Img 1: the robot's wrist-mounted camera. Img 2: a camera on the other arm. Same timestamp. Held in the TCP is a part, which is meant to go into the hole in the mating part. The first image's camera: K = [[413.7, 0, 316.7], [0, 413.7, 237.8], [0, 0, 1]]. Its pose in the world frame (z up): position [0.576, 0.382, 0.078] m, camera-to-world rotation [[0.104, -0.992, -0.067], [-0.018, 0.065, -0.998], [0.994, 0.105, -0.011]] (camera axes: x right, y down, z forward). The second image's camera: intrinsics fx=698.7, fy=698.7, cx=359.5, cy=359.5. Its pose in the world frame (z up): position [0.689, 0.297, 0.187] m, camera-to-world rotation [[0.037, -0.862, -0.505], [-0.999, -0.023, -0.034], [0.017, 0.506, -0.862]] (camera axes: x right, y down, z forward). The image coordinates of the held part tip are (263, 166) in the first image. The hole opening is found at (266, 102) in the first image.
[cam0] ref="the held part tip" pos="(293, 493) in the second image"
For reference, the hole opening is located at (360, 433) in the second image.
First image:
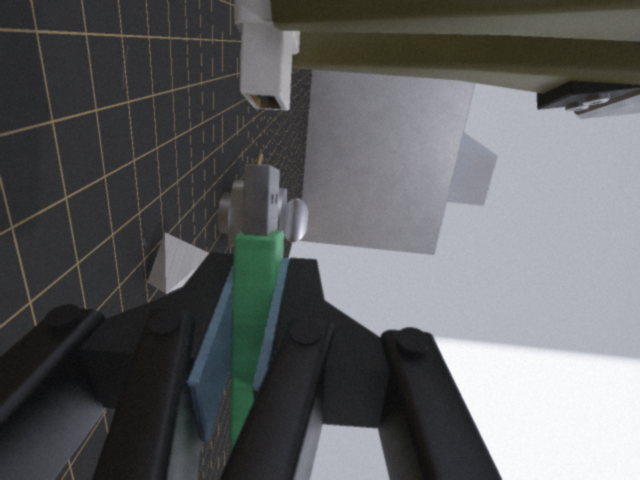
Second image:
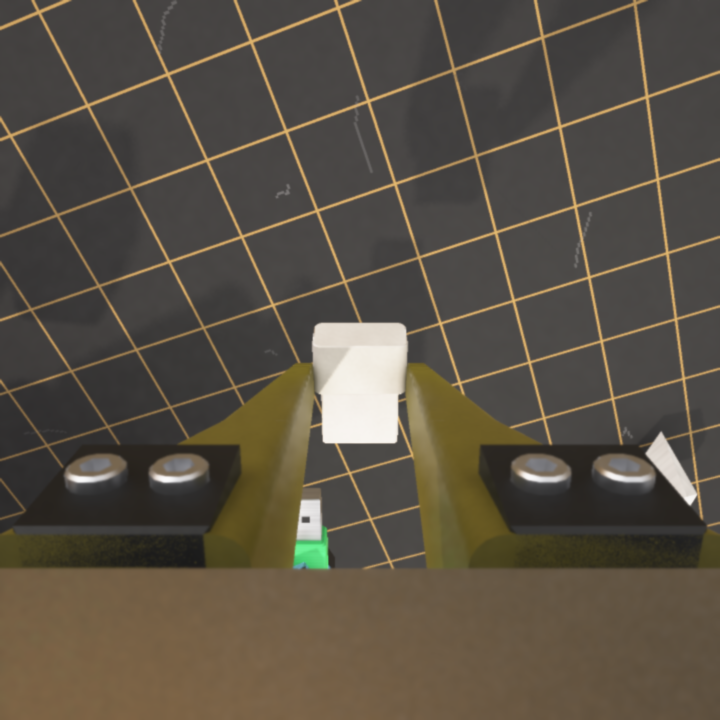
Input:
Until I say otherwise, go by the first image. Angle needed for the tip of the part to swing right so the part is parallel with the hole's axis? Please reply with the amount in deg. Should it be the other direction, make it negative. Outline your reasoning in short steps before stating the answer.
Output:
Tip at (263, 166)
30 mm back along its center line: (257, 327)
If it were straight, that would be at (256, 327)
The difference has a component of 1.6 px right
At about 5.34 px/mm, that's 1.6 / 5.34 = 0.3 mm
Its rear end leans asin(0.3 / 30) = 1° that way, so its tip points left
Answer: 1
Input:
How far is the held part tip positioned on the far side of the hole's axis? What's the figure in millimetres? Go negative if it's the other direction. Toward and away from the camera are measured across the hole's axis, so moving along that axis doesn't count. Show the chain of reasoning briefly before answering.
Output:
The first image: tip at (263, 166), hole at (266, 102)
The second image: tip at (293, 493), hole at (360, 433)
Let g be the gap along the axis, d the offset away from the first image's camera, and s the offset to the right in the first image
s ≈ 0.0 mm
In the first image it looks 11.2 mm out along the axis: 0.98 g + 0.21 d = 11.2
In the second image it looks -14.9 mm across the axis (right is positive): 0.99 d + 0.17 s = -14.9
Solving: g = 14.7 mm, d = -15.1 mm
Answer: -15.1
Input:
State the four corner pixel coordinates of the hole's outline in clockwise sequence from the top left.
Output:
(248, 94), (274, 95), (282, 109), (259, 107)
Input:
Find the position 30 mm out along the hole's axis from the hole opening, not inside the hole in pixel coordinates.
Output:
(260, 241)
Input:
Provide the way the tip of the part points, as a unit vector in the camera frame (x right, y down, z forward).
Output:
[0.05, -0.99, -0.10]
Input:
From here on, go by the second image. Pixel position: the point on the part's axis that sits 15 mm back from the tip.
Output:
(296, 544)
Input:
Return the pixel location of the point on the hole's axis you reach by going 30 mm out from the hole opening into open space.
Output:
(360, 538)
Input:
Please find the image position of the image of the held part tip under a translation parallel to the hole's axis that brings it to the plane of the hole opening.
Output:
(290, 439)
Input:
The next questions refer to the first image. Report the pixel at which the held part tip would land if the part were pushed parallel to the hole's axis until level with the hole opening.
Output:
(266, 83)
